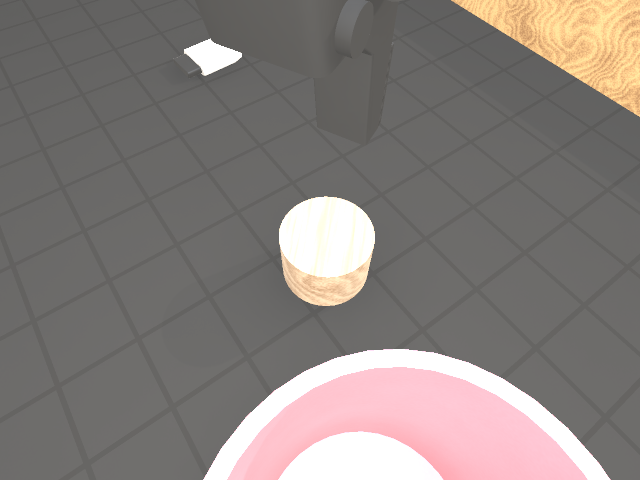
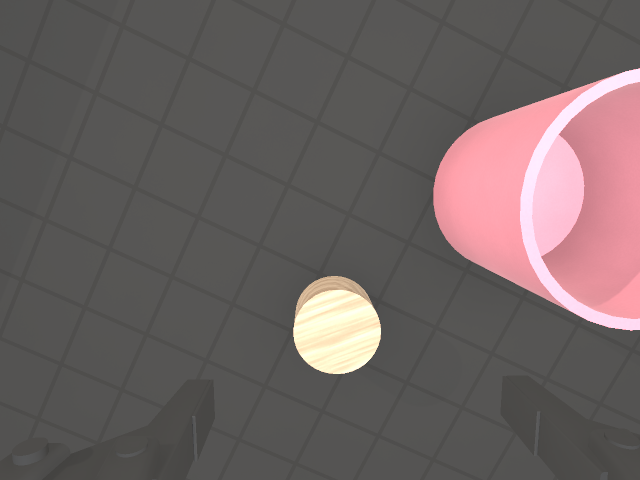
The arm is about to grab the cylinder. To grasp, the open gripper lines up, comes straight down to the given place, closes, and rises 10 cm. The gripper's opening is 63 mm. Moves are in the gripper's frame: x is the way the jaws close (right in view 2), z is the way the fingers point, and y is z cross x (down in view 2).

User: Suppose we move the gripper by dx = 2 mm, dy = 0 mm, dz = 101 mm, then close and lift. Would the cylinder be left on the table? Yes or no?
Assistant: Yes

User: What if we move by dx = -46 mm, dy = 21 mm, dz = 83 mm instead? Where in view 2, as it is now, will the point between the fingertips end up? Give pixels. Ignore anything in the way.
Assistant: (227, 345)

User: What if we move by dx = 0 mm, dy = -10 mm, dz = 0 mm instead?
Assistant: (359, 351)

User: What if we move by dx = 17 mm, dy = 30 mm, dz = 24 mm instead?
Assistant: (406, 452)

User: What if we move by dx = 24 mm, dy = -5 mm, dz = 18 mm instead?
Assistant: (444, 340)

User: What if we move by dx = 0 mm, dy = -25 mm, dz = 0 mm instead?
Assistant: (359, 284)

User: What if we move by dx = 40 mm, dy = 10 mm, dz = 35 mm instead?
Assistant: (475, 369)

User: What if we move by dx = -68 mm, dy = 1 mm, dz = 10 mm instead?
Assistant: (70, 383)
